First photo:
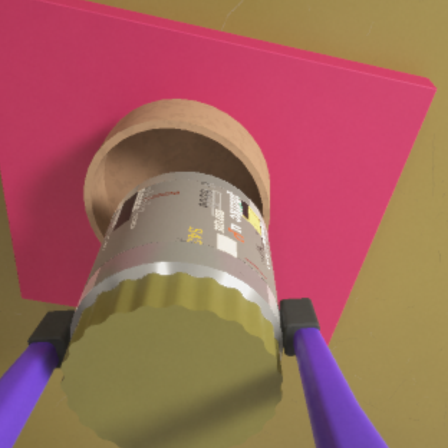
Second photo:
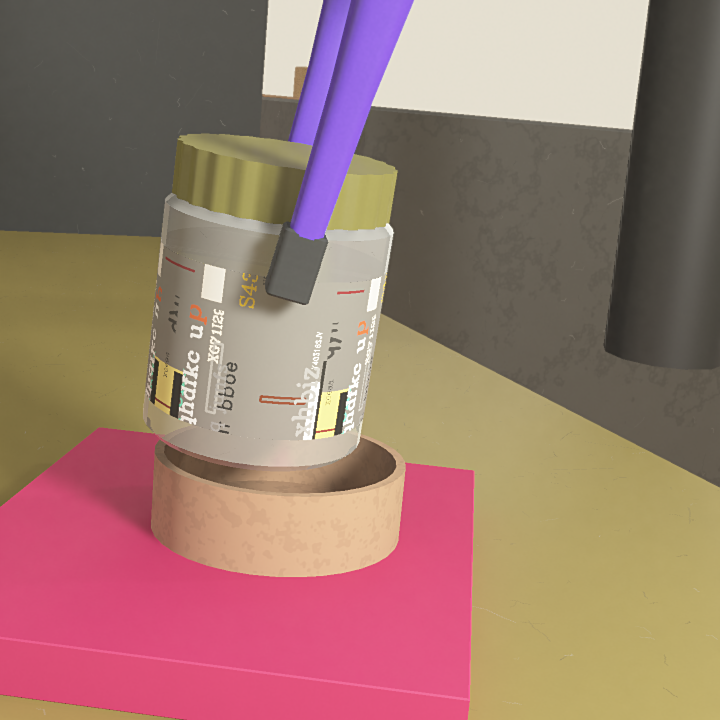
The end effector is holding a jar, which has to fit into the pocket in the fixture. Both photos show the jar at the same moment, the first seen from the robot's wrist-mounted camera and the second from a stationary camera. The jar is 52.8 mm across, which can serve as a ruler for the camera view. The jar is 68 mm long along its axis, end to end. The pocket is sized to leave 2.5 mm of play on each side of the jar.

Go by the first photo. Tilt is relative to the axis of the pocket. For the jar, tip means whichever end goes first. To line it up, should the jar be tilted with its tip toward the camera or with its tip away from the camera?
Tilt it 5° with its tip toward the camera.
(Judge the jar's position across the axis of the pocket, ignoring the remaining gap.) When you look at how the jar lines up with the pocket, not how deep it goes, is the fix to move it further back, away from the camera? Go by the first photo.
No
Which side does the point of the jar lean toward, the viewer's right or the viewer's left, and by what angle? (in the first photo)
The viewer's left, 3°
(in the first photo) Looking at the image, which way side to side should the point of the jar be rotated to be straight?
Right
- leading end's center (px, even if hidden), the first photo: [190, 245]
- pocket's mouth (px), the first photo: [177, 214]
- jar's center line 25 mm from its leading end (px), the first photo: [185, 286]
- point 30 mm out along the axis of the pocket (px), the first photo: [163, 265]
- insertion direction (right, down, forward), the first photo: [0.03, -0.67, 0.74]
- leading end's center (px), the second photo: [251, 431]
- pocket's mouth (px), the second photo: [281, 453]
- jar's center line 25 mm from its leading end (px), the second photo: [264, 333]
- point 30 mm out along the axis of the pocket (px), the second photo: [290, 336]
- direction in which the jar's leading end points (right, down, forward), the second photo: [-0.15, 0.95, 0.28]
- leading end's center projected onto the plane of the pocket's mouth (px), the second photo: [249, 457]
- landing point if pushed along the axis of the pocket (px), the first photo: [192, 234]
